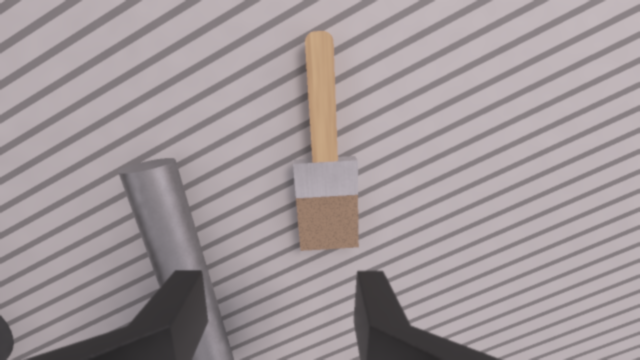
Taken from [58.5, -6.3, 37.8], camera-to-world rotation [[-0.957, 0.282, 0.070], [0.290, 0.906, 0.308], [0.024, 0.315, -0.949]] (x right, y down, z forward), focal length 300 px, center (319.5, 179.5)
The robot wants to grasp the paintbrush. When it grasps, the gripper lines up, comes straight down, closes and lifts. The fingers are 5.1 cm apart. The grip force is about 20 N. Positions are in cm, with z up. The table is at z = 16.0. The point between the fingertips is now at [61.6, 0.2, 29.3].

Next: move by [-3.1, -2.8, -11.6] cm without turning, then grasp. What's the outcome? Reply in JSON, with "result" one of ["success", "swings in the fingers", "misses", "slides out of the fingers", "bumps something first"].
{"result": "misses"}

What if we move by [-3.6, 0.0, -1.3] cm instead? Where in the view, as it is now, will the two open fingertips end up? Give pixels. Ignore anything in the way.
[307, 248] and [441, 248]

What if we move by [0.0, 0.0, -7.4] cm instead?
[249, 208] and [337, 209]
